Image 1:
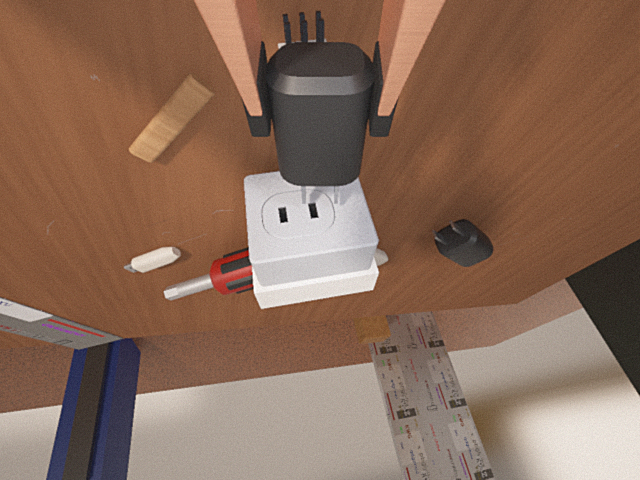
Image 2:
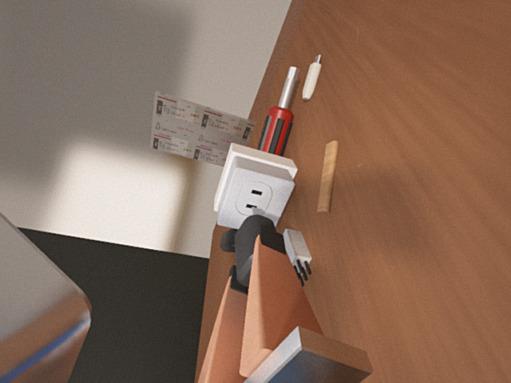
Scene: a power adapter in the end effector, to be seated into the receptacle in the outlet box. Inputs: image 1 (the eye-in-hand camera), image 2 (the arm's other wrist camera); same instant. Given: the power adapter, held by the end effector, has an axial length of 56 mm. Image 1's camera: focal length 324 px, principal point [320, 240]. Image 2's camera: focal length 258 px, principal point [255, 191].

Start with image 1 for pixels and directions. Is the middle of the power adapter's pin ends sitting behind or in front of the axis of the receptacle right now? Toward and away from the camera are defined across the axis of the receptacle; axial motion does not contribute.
Behind
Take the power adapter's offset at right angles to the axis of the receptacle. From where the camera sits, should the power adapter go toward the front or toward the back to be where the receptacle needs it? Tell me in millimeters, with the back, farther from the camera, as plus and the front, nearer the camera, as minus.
-1.8 mm
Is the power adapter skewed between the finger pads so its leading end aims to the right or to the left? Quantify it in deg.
0.0 deg
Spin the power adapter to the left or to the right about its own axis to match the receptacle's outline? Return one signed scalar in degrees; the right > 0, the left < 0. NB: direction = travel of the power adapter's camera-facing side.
10.2
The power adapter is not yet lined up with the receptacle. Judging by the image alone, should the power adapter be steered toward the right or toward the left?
Toward the left
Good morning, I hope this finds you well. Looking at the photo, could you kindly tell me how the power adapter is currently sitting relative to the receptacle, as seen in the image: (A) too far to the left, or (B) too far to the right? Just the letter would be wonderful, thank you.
B
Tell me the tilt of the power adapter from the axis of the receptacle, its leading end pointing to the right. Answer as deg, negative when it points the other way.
0.0
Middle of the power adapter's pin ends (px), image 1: [319, 198]
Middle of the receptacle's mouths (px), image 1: [298, 212]
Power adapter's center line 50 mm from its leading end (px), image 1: [319, 81]
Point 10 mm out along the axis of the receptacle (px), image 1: [296, 197]
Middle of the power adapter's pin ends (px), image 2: [251, 215]
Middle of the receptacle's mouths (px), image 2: [254, 199]
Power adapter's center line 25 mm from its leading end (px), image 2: [255, 237]
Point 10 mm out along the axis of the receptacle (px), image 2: [255, 207]
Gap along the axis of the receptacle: 6.4 mm
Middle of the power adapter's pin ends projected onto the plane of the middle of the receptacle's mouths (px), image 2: [250, 210]
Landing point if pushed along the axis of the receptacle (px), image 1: [319, 208]
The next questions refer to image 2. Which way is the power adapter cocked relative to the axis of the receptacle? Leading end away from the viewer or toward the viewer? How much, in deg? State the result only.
0.0 deg
